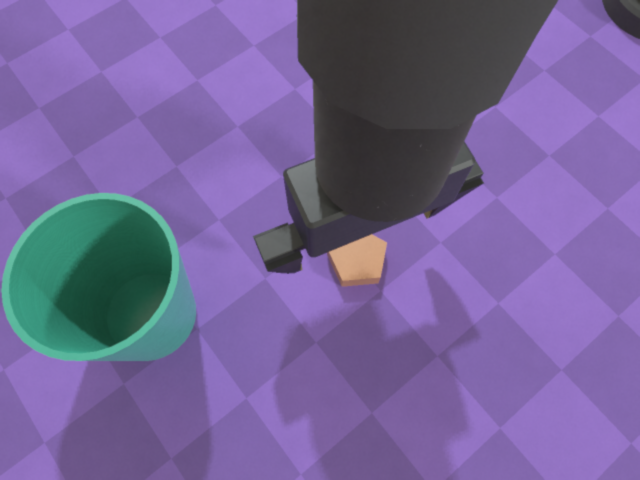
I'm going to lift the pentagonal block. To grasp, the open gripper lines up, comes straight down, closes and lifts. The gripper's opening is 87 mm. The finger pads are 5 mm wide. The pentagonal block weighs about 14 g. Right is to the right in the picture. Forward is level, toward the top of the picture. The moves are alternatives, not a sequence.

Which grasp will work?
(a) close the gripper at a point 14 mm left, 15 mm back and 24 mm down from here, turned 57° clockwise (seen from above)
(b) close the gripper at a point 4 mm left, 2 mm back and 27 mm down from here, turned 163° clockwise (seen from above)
(b)
